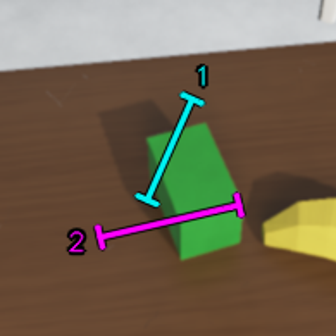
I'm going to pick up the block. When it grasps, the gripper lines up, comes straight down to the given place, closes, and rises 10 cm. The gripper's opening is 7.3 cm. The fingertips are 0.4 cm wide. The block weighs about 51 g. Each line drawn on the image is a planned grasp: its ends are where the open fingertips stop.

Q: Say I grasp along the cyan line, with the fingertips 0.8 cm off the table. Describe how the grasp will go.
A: A finger catches its edge, and pushes it aside.
